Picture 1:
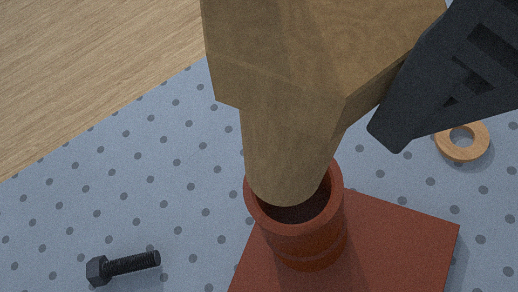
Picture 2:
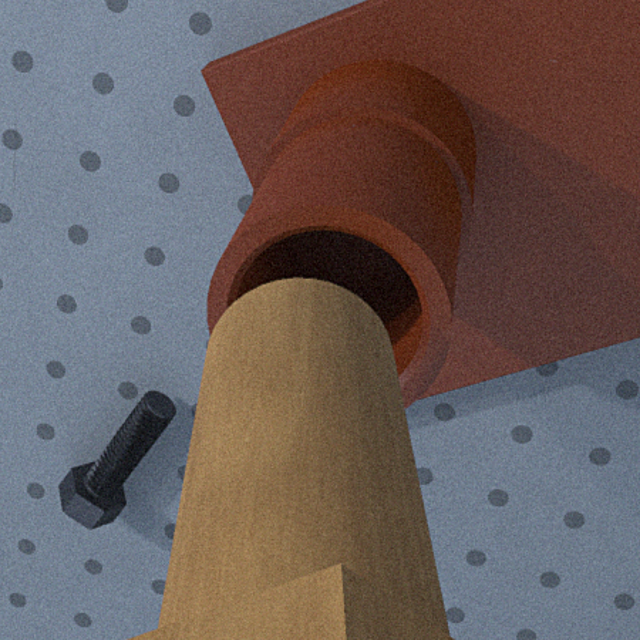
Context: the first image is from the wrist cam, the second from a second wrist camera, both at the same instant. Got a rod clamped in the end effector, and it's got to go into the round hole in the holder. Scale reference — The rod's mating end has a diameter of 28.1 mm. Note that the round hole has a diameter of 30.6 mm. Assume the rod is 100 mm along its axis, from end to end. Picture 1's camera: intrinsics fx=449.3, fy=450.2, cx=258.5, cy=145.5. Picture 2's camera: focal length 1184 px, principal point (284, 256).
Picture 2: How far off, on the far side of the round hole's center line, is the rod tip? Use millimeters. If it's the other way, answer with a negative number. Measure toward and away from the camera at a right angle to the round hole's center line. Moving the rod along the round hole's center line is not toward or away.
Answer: 1

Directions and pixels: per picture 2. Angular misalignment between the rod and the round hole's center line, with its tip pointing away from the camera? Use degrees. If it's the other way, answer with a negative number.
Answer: 7

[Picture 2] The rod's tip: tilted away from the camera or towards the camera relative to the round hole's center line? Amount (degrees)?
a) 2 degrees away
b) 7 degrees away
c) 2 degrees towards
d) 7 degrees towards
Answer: b

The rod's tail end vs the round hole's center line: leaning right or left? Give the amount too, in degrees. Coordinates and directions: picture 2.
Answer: Right, 8 degrees

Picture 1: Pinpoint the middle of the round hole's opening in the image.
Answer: (292, 185)

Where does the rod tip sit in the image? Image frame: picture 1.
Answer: (283, 168)

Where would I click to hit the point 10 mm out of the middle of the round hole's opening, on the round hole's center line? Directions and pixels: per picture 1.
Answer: (289, 176)

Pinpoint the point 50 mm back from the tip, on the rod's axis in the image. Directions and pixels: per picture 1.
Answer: (293, 111)

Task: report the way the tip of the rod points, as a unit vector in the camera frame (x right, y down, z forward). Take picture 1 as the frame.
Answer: [0.00, 0.34, 0.94]

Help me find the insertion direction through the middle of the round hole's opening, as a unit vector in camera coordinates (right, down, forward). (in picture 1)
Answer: [0.17, 0.39, 0.91]

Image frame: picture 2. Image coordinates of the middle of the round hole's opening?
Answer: (327, 321)

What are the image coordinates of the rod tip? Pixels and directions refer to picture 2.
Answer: (299, 366)

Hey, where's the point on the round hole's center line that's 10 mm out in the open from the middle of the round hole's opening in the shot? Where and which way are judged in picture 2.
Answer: (318, 349)

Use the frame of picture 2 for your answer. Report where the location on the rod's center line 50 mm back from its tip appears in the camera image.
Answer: (301, 554)

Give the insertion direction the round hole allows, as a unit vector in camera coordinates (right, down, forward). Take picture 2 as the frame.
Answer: [0.17, -0.39, 0.91]

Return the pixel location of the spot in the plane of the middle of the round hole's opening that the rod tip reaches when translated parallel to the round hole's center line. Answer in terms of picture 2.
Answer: (315, 320)

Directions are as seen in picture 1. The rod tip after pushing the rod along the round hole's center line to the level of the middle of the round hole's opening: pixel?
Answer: (288, 182)
